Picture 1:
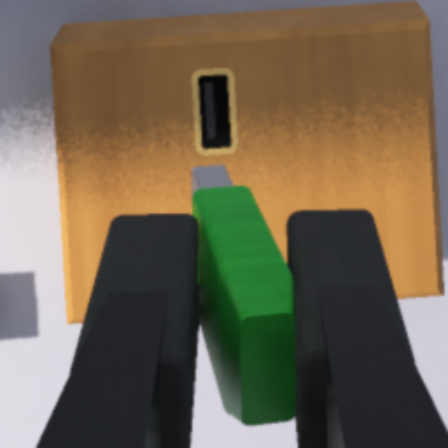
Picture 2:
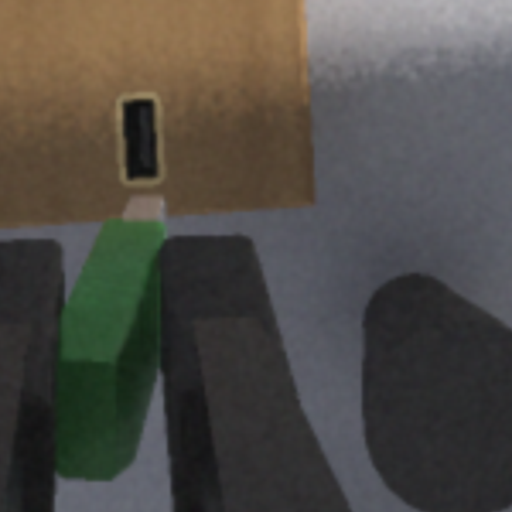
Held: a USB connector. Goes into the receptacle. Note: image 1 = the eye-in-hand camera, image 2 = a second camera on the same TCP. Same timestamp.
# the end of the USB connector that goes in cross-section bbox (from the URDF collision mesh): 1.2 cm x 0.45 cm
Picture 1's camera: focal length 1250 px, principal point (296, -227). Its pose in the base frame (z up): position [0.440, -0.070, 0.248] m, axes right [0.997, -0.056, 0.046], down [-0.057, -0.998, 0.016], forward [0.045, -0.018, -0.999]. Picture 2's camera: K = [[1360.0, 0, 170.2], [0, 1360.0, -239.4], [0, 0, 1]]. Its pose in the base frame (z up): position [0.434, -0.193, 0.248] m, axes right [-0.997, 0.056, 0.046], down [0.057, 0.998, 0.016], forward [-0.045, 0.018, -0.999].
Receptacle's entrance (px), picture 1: (214, 111)
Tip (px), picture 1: (208, 209)
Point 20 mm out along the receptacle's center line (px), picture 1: (212, 148)
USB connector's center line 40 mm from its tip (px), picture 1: (261, 350)
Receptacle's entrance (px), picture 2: (140, 139)
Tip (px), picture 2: (148, 244)
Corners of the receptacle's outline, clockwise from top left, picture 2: (121, 100), (154, 98), (158, 178), (126, 180)
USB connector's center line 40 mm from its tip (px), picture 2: (93, 399)
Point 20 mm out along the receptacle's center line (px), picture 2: (143, 180)
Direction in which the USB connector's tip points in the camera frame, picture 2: [0.11, -0.01, 0.99]
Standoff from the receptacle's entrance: 45.0 mm
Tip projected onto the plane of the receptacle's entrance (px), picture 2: (139, 137)
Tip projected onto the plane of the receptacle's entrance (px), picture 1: (215, 113)
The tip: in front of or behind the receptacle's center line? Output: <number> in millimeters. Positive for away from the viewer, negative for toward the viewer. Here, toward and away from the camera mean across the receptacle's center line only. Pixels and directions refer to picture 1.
+0.3
